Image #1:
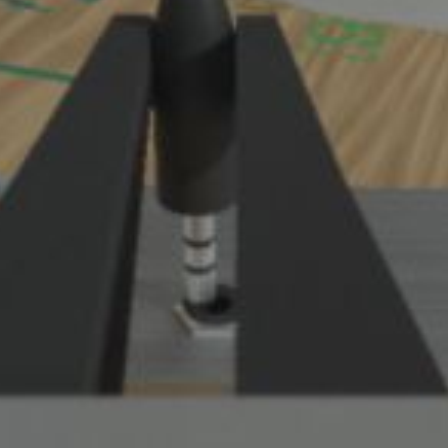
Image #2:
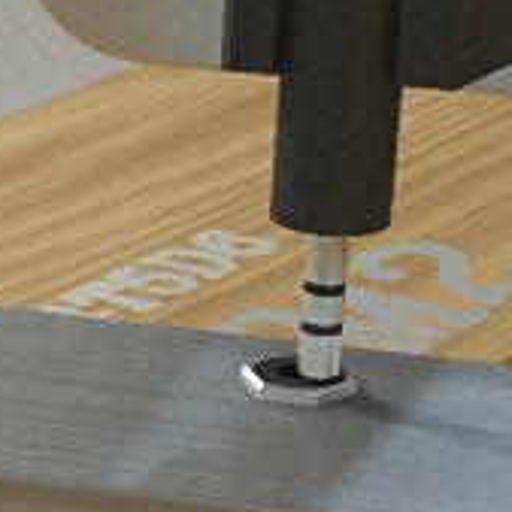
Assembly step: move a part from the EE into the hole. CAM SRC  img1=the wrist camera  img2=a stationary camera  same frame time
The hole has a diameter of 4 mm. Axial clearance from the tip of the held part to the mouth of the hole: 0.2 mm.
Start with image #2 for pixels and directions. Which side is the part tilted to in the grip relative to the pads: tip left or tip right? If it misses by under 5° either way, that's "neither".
neither
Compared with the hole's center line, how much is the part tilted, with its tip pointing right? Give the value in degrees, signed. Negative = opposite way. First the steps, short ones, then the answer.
Tip at (317, 376)
30 mm back along its center line: (345, 29)
If it were straight, that would be at (340, 29)
The difference has a component of 4.9 px right
At about 12.42 px/mm, that's 4.9 / 12.42 = 0.4 mm
Its top leans asin(0.4 / 30) = 1° that way, so its tip points left
Answer: -1
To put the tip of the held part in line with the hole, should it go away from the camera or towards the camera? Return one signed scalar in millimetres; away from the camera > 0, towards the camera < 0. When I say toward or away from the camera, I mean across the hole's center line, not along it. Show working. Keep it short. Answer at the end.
Image #2: tip at (317, 376), hole at (299, 372)
Image #1: tip at (201, 297), hole at (215, 304)
Let g be the gap along the axis, d the offset away from image #2's camera, and s the offset to the right in image #2
s ≈ 1.6 mm
In image #2 it looks -0.3 mm out along the axis: 0.94 g + 0.34 d = -0.3
In image #1 it looks 0.8 mm out along the axis: 0.82 g - 0.57 d - 0.08 s = 0.8
Solving: g = 0.2 mm, d = -1.4 mm
Answer: 1.4
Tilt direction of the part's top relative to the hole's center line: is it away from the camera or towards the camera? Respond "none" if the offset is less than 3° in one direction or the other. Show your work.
If it were straight, the part would be seen about 70° from end-on
It's seen about 70° from end-on
Its top leans 70 - 70 = 0°
Answer: none
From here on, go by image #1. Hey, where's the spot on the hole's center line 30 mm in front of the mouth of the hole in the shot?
(212, 73)
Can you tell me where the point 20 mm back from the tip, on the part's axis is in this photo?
(196, 146)
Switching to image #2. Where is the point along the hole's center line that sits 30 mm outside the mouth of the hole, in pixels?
(320, 26)
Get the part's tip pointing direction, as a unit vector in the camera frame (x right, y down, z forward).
[-0.02, 0.91, 0.40]
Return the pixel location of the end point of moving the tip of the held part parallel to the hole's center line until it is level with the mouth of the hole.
(317, 378)
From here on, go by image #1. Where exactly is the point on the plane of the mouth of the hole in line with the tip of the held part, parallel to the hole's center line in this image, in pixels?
(201, 299)
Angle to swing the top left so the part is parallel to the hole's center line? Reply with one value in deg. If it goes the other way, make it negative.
-1
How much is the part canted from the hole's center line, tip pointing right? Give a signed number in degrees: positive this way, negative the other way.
1
